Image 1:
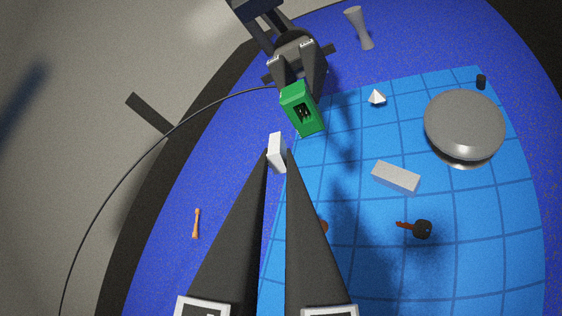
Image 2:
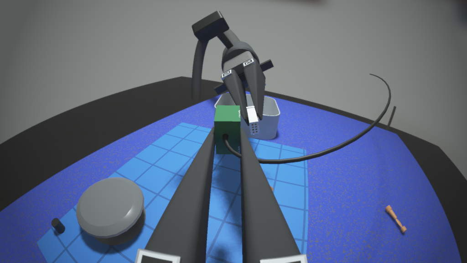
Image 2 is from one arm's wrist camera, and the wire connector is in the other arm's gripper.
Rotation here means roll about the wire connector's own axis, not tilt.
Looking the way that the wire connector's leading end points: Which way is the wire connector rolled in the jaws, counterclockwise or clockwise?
counterclockwise
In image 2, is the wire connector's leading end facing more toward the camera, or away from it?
toward
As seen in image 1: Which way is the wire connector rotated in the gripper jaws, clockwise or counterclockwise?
counterclockwise
